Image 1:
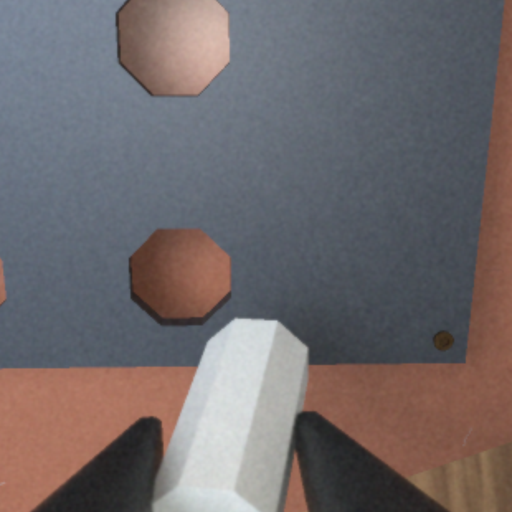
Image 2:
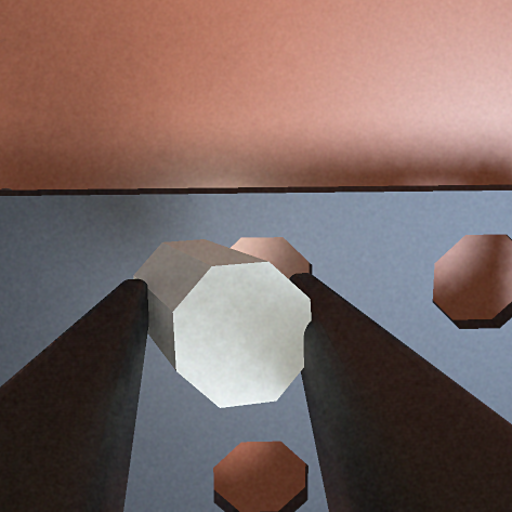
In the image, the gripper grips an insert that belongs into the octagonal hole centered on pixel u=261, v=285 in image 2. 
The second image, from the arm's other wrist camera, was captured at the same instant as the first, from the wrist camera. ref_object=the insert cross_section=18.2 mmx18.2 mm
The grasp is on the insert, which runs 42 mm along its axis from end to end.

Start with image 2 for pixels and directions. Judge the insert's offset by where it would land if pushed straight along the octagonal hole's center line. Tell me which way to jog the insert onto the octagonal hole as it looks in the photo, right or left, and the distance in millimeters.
Right, 14.5 millimeters

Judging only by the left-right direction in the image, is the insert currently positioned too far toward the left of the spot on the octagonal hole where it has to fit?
Yes

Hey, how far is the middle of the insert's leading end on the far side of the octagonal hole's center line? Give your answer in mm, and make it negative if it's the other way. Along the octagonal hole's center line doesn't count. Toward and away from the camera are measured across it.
-9.1

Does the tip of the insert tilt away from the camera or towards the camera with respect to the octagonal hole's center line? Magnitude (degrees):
12° away

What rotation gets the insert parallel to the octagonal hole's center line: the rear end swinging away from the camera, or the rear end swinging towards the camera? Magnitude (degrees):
12° away

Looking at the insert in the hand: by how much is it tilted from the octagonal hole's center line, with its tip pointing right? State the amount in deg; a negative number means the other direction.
-12
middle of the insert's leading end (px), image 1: (258, 361)
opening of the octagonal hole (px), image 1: (180, 278)
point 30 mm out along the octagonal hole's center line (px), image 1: (173, 329)
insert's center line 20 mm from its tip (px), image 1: (238, 432)
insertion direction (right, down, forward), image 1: [-0.04, -0.36, 0.93]
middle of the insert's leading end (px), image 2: (186, 292)
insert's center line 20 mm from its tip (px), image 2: (209, 308)
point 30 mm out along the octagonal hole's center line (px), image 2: (272, 345)
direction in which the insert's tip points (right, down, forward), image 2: [-0.24, -0.02, 0.97]
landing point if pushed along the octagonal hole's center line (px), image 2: (189, 248)
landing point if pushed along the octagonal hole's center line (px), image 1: (252, 315)

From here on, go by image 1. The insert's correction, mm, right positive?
-15.1 mm

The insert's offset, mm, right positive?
15.1 mm
